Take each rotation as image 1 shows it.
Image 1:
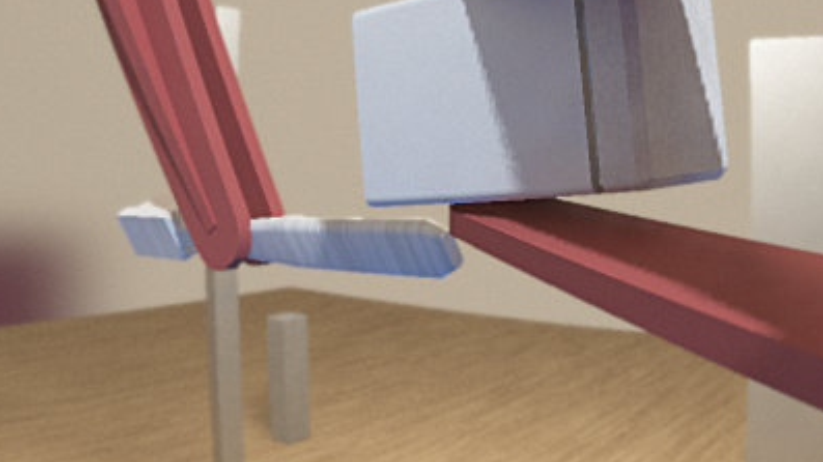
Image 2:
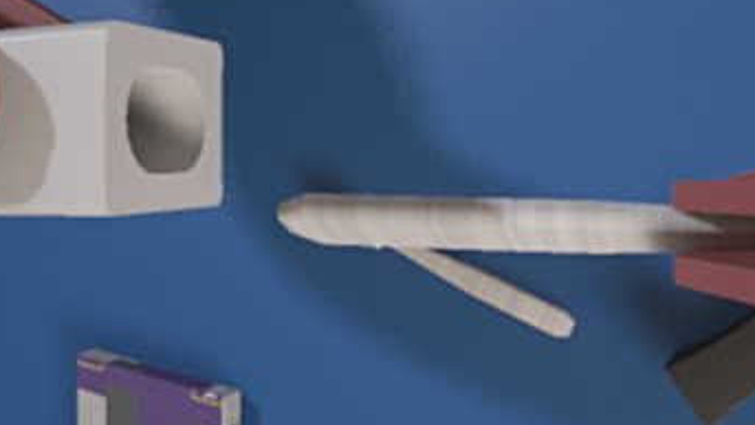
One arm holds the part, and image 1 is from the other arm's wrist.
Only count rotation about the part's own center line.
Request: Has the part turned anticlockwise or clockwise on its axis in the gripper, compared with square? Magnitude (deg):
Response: 25 deg anticlockwise
